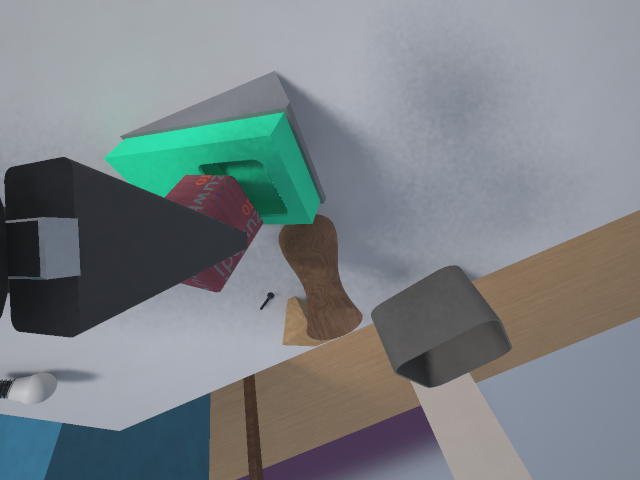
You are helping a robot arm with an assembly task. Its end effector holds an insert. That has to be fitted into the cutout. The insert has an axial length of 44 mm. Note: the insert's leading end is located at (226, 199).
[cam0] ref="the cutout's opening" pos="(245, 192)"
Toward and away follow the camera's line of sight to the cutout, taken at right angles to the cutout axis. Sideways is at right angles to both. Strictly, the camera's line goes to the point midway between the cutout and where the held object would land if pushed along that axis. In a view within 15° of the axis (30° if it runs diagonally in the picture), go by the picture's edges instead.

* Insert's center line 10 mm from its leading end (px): (215, 212)
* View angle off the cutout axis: 52.4°
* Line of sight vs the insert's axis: 61.2°
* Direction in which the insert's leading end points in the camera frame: [0.35, -0.77, 0.53]
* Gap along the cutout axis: 2 mm
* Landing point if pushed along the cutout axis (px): (228, 196)
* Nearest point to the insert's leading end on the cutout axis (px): (243, 195)
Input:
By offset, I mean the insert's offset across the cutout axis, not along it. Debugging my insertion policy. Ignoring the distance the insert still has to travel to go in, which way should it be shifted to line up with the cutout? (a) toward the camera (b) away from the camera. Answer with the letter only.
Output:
a
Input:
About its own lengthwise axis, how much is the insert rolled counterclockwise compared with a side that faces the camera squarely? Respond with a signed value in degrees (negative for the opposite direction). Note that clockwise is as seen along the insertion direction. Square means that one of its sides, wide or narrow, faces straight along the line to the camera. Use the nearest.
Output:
-35.9
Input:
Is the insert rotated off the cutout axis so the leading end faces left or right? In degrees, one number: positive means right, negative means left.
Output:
4.7
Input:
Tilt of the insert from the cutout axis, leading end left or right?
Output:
Right
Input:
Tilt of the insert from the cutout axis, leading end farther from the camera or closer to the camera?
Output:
Closer
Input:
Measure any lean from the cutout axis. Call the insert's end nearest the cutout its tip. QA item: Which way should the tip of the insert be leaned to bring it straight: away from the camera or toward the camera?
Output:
The tip should be leaned 5.8° away from the camera.
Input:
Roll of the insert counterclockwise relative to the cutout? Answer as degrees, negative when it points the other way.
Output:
0.0
